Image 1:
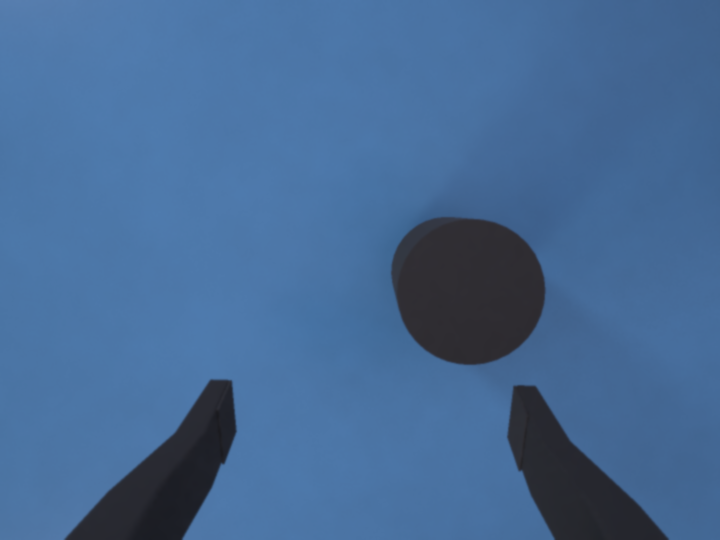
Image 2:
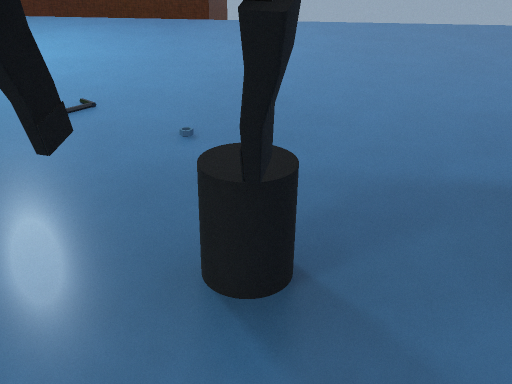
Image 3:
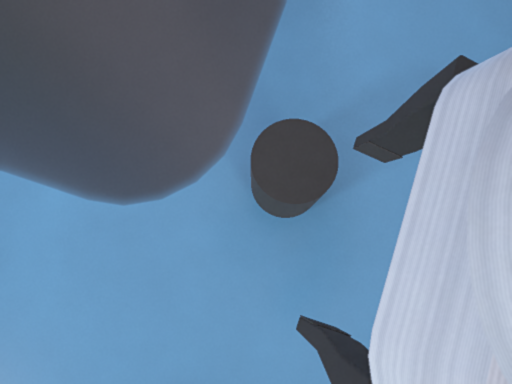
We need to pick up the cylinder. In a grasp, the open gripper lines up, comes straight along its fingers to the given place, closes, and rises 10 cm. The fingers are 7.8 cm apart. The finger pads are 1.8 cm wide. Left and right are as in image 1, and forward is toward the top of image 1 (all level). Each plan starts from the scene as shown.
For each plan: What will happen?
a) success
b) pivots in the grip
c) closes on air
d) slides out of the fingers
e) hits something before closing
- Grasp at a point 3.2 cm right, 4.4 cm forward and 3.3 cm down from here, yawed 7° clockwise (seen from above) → a
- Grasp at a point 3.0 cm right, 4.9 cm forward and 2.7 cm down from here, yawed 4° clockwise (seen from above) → a
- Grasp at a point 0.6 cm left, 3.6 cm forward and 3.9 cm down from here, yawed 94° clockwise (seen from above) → c
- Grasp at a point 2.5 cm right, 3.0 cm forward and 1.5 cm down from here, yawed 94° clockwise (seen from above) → a
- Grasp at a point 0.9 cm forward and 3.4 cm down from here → e
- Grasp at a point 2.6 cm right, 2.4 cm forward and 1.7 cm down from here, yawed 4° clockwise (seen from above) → a
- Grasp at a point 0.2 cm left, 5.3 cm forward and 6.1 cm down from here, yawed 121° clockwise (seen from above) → c
